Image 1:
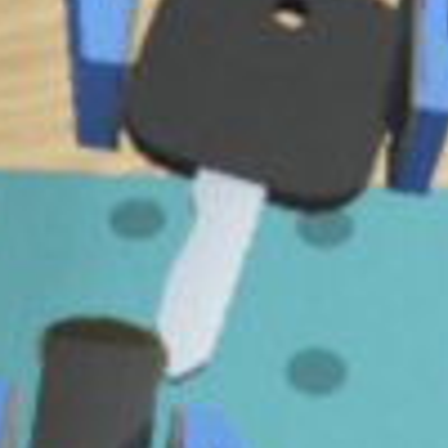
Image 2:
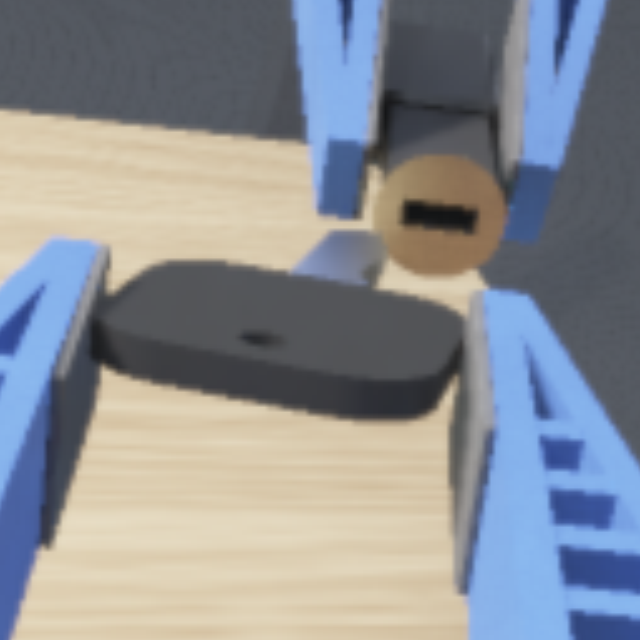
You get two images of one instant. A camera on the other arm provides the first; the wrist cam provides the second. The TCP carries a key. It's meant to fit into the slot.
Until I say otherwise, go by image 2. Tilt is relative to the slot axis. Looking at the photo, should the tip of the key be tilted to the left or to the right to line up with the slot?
To the left.

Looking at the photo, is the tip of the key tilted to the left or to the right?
To the right.

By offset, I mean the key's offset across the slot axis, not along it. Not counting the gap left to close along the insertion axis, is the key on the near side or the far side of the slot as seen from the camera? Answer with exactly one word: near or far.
far

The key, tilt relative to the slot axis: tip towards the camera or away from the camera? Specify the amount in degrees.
10° away

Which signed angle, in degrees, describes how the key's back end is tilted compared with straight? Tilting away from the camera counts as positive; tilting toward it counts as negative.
-10°
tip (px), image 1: [164, 378]
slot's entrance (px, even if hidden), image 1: [103, 354]
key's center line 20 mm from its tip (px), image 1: [221, 213]
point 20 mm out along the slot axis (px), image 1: [124, 195]
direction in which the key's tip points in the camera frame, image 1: [-0.28, 0.86, -0.42]
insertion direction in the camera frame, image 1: [-0.08, 0.84, -0.54]
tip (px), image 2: [371, 243]
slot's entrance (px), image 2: [439, 216]
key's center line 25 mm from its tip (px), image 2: [318, 299]
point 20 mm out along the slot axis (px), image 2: [443, 293]
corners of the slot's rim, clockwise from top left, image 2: [402, 198], [479, 208], [475, 235], [398, 225]
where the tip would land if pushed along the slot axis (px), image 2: [371, 241]
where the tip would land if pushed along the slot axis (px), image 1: [163, 382]

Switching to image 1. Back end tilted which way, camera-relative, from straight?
Toward the camera.

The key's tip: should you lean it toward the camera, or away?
toward
